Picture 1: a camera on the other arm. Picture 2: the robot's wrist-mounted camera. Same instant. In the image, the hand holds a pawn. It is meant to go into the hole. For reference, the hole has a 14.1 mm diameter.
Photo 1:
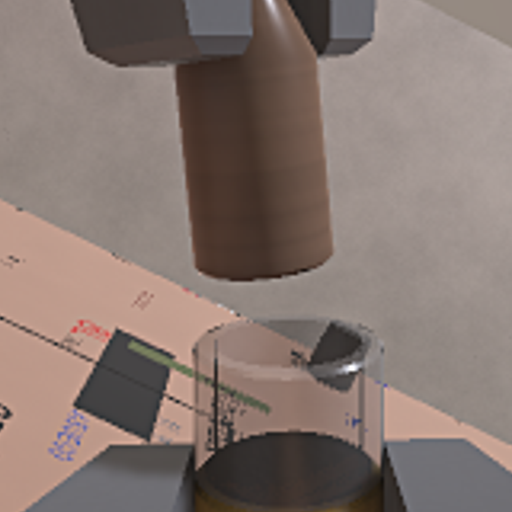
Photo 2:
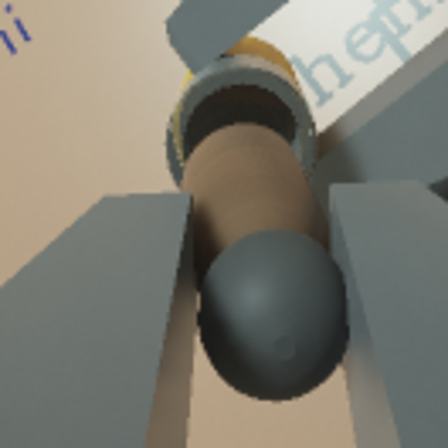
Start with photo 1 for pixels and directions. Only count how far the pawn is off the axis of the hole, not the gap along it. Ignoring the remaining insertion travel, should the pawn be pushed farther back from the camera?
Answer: No.
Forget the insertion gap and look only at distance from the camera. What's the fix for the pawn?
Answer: Move it toward the camera.
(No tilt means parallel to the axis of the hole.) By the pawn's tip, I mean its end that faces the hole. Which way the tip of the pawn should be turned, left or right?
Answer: It should be turned to the left.
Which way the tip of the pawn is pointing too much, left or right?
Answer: It points too much to the right.
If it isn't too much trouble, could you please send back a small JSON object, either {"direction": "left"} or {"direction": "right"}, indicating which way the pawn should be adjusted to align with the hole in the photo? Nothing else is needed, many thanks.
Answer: {"direction": "right"}
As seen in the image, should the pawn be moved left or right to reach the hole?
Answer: Right
